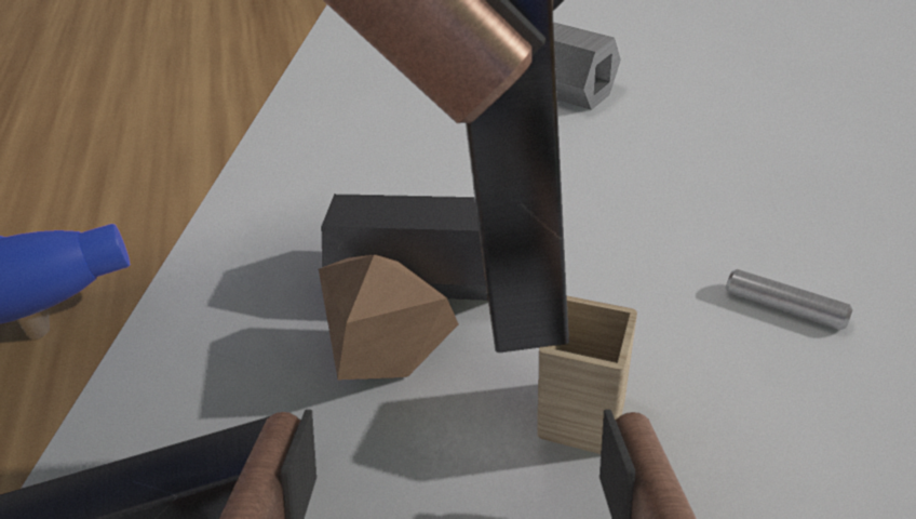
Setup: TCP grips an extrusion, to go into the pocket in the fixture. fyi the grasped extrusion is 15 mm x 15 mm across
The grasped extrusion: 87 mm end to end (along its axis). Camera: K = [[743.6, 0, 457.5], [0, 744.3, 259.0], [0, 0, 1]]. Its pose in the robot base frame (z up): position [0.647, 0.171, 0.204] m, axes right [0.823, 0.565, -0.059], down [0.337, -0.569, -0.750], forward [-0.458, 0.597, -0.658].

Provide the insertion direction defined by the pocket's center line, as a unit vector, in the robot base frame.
[0.00, 0.00, -1.00]
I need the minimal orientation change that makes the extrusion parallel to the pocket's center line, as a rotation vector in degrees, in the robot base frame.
[2, 6, 0]
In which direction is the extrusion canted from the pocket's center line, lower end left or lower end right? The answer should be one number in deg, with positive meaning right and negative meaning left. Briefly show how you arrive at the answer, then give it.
Lower end at [527, 324]
50 mm back along its center line: [507, 101]
If it were straight, that would be at [528, 111]
The difference has a component of 22.7 px left
At about 6.04 px/mm, that's 22.7 / 6.04 = 3.8 mm
Its tail end leans asin(3.8 / 50) = 4° that way, so its lower end points right
Answer: 4
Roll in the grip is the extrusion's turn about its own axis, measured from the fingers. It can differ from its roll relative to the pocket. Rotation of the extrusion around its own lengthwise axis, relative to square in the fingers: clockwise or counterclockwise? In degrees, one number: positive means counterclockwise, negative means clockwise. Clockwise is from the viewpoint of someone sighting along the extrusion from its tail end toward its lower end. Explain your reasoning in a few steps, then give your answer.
Across its lower end, its midline runs from [491, 328] to [563, 319]
Square in the fingers, that would run from [493, 319] to [562, 329]
So it's rolled about 24° counterclockwise
Answer: 24
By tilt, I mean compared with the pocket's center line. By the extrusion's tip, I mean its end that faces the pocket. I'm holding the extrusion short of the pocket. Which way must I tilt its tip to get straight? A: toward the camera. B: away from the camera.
B
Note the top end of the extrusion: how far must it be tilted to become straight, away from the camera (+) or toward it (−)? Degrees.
-4°
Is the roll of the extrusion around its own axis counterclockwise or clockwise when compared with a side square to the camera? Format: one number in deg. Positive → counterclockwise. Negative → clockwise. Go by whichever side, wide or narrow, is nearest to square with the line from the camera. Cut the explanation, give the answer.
4
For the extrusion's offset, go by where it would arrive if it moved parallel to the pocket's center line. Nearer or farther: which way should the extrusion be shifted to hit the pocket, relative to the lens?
Farther
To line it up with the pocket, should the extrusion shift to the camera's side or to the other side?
the other side
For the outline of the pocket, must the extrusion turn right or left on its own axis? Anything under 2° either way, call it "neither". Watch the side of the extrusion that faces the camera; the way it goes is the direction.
left
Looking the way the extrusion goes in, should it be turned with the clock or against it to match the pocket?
With it
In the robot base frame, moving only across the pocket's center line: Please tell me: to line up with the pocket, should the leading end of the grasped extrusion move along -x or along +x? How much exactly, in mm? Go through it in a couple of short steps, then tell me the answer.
Move right ≈ 13.1 mm, along [0.89, 0.45, 0.00]
Move farther from the camera ≈ 9.1 mm, along [-0.45, 0.89, 0.00]
x: 13.1 × 0.89 + 9.1 × -0.45 = 7.6 mm
Answer: +x, 7.6 mm
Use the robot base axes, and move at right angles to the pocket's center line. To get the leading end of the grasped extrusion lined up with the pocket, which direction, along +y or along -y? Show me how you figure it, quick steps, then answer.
Move right ≈ 13.1 mm, along [0.89, 0.45, 0.00]
Move farther from the camera ≈ 9.1 mm, along [-0.45, 0.89, 0.00]
y: 13.1 × 0.45 + 9.1 × 0.89 = 14.0 mm
Answer: +y
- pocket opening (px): [589, 329]
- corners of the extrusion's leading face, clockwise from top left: [488, 305], [557, 296], [569, 343], [495, 353]
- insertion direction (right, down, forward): [0.06, 0.75, 0.66]
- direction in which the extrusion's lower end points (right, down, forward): [0.12, 0.80, 0.59]
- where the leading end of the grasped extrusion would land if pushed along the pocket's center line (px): [527, 357]
